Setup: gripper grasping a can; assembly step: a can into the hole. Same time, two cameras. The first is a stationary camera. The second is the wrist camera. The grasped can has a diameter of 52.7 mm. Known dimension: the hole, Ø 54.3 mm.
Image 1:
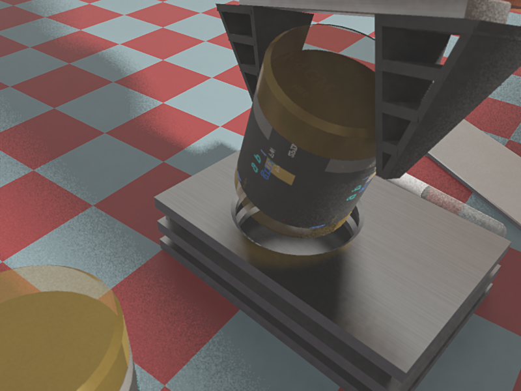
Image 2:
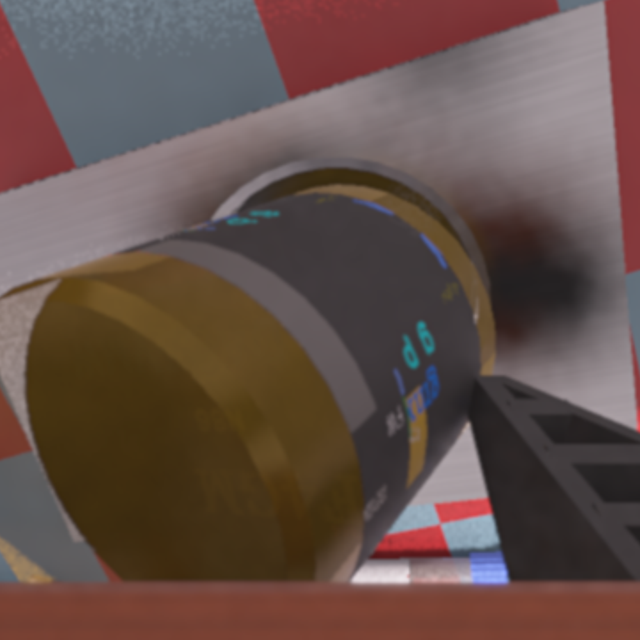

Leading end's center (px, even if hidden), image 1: [293, 187]
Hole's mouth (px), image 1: [297, 207]
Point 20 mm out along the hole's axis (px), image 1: [300, 170]
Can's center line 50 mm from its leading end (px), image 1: [328, 106]
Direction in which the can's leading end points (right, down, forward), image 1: [-0.19, 0.56, 0.81]
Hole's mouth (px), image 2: [329, 315]
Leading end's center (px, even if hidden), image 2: [347, 334]
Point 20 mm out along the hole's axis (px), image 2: [315, 354]
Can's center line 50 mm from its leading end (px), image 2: [183, 450]
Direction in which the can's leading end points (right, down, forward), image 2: [0.56, -0.38, 0.73]
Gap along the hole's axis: 8 mm
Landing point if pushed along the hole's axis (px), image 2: [351, 319]
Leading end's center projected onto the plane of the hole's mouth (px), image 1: [292, 202]
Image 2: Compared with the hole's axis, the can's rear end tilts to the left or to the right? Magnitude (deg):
Left, 19°
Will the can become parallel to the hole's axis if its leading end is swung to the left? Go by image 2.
Yes
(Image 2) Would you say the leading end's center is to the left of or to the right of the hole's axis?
Right
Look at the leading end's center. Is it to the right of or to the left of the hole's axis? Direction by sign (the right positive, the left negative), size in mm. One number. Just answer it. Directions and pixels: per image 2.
4
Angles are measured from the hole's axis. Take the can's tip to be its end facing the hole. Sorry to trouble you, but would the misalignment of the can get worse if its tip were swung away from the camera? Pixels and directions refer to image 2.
No
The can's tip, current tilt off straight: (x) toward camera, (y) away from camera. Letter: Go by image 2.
x
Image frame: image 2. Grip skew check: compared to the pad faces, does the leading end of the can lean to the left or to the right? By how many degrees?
Right, 34°
